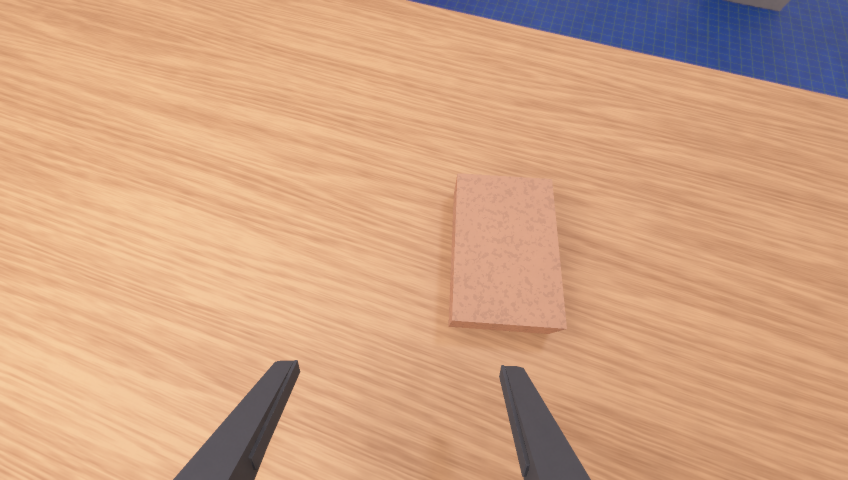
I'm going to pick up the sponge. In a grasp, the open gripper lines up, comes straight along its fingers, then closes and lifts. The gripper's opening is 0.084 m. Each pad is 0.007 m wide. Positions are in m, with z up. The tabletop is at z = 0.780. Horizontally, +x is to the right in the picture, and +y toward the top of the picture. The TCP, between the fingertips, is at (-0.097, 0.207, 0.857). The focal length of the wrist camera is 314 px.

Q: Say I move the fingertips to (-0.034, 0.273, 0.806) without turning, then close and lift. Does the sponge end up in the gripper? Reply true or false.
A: true
